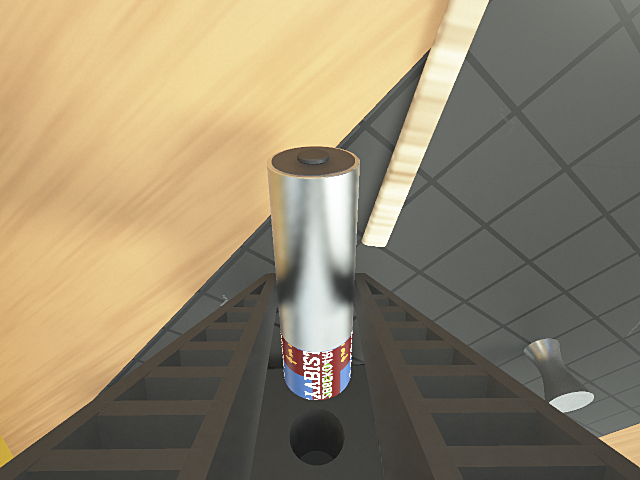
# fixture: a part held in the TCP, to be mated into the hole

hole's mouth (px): (316, 435)
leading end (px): (317, 372)
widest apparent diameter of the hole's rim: 57 px
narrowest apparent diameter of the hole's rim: 55 px
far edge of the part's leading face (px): (317, 347)
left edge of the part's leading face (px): (284, 372)
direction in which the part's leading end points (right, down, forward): [0.01, 0.86, 0.51]
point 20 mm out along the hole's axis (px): (317, 412)
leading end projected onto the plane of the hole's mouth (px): (316, 433)
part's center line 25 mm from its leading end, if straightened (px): (317, 325)

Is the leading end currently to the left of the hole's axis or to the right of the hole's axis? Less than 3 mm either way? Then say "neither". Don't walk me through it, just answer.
neither

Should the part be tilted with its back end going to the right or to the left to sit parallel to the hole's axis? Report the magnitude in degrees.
1 degree right

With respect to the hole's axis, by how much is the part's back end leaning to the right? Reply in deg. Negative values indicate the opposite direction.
-1

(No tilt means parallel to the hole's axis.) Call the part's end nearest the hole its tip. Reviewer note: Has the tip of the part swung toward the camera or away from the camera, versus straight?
The tip has swung 12° toward the camera.

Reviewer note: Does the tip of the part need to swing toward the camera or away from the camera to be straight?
The tip needs to swing 12° away from the camera.

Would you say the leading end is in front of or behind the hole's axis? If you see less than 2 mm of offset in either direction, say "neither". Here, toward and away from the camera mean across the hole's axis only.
neither

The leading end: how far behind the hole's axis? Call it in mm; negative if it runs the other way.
1
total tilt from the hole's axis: 12 degrees
